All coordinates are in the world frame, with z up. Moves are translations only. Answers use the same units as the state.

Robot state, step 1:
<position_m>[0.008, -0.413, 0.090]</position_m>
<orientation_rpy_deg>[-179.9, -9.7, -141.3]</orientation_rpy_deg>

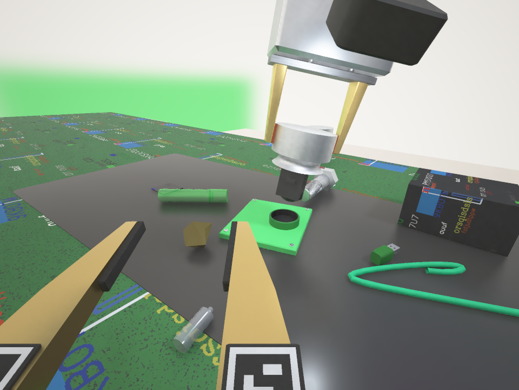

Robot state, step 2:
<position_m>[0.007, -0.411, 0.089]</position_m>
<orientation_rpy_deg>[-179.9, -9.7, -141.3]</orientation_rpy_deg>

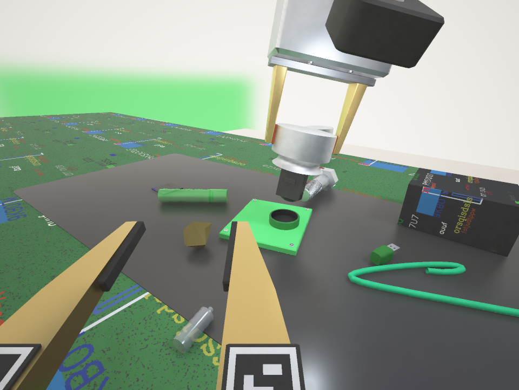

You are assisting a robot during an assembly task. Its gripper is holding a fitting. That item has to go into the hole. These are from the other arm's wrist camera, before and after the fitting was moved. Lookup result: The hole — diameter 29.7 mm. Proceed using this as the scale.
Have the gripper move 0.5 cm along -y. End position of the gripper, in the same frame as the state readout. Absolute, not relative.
[0.007, -0.416, 0.089]
